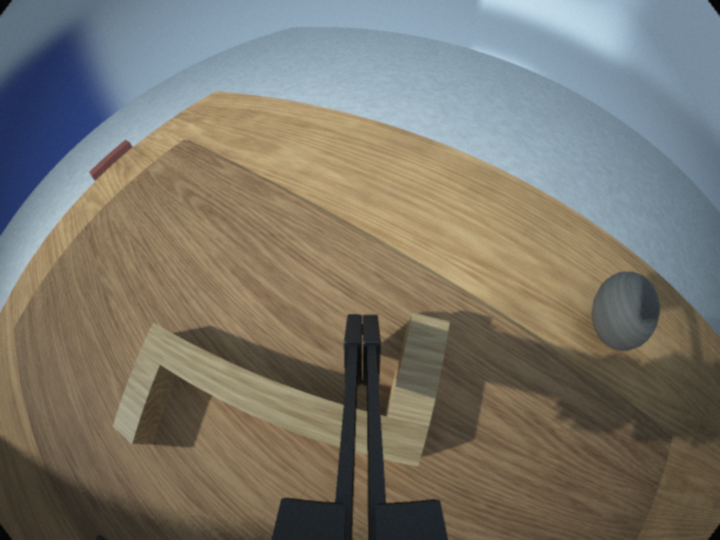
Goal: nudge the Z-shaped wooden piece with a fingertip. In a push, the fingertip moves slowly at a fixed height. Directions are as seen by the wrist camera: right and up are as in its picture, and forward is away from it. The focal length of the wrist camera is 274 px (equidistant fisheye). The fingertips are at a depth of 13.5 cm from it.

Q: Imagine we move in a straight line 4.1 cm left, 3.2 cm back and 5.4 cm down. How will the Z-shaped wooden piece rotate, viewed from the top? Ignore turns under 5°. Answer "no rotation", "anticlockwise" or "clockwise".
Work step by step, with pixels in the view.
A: The push goes from (362, 334) to (274, 455).
In the view, it goes mostly down.
The center of mass is at (261, 396).
The push's line passes right of the center of mass.
Pushing down, right of the center of mass, turns it clockwise.
Answer: clockwise
